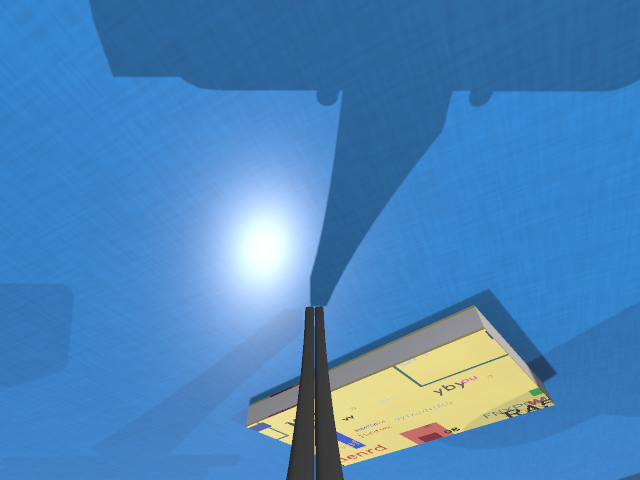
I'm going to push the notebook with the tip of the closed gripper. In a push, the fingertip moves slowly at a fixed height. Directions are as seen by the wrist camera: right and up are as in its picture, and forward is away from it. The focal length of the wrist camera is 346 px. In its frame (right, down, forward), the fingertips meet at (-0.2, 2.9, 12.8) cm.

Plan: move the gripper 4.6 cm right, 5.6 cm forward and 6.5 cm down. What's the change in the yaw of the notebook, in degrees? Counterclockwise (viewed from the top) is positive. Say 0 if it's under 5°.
0
